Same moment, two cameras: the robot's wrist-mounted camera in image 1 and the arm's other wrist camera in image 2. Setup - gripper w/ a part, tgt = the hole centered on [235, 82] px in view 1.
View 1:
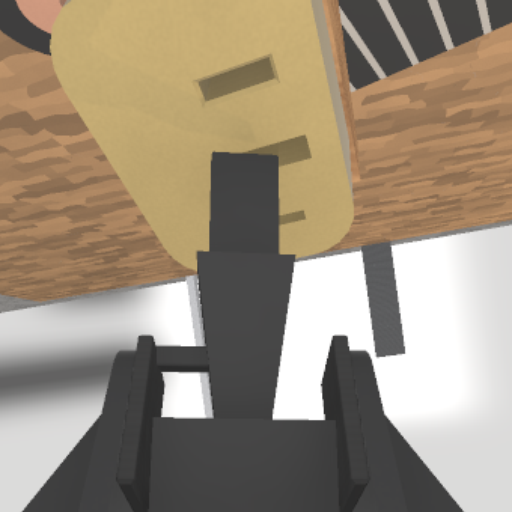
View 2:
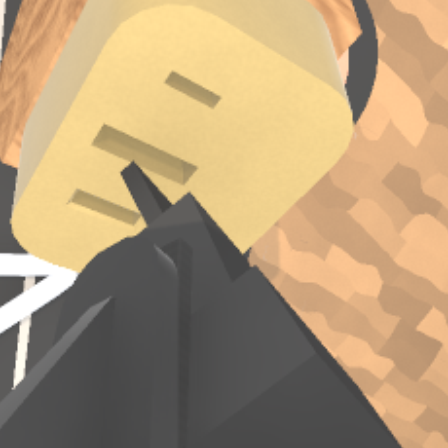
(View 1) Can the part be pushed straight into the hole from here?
No. Swing the part's back end 7 degrees to the left and 21 degrees nearer to the camera, pivoting on its tip. Twist it 25 degrees anticlockwise, as seen from its back end. Move the part 3 mm to the left and 11 mm nearer to the camera. Then guide it straight in.
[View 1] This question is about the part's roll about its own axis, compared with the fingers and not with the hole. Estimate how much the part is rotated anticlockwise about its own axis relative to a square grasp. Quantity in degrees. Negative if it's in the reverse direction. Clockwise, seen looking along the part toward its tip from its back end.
-4
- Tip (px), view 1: (244, 158)
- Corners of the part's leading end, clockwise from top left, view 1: (213, 151), (276, 154), (274, 164), (212, 161)
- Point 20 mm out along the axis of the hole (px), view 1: (223, 154)
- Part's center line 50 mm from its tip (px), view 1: (241, 438)
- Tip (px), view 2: (148, 189)
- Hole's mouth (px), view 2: (107, 211)
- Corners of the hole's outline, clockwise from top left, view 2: (78, 192), (142, 217), (133, 228), (70, 204)
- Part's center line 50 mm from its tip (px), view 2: (260, 393)
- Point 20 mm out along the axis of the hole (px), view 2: (104, 300)
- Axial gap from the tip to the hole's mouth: 4 mm
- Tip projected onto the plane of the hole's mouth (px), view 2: (148, 174)
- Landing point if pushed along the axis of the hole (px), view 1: (246, 146)
